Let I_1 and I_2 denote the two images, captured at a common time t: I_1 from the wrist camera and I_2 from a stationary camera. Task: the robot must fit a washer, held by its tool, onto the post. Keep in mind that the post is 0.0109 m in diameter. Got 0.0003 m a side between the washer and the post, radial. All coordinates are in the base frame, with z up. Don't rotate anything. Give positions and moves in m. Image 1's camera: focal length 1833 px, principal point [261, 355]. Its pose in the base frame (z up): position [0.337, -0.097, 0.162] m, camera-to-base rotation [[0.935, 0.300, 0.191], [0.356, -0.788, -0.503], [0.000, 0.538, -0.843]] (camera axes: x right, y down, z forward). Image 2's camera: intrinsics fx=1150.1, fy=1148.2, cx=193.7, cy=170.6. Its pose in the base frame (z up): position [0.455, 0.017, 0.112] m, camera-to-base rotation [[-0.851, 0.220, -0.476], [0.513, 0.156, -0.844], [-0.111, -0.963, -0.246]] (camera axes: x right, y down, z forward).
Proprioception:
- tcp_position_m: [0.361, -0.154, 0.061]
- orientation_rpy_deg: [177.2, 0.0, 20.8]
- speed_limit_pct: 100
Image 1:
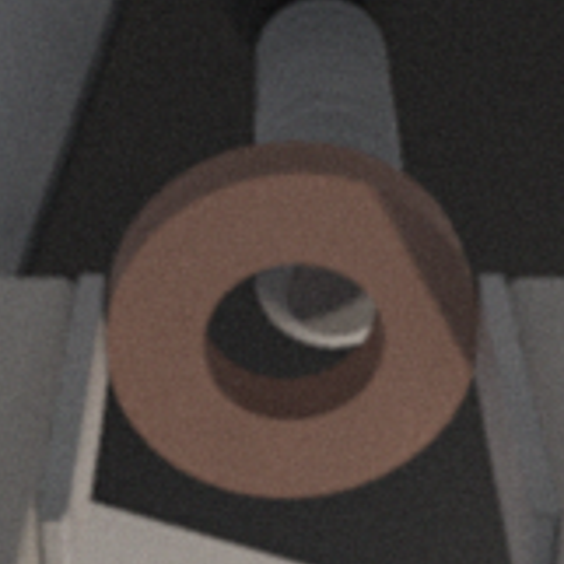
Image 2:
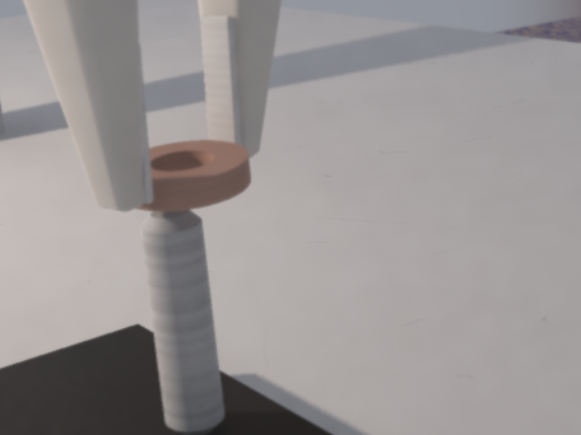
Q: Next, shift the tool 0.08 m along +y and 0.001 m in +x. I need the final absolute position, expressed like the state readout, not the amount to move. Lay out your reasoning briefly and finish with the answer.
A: Now at [0.361, -0.154, 0.061]
Move by [0.001, 0.080, 0.000]
x: 0.361 + 0.001 = 0.362
y: -0.154 + 0.080 = -0.074
z: 0.061 + 0.000 = 0.061
Answer: [0.362, -0.074, 0.061]

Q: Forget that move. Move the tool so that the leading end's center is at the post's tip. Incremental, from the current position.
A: [0.004, 0.000, -0.004]

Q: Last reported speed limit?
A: 100%
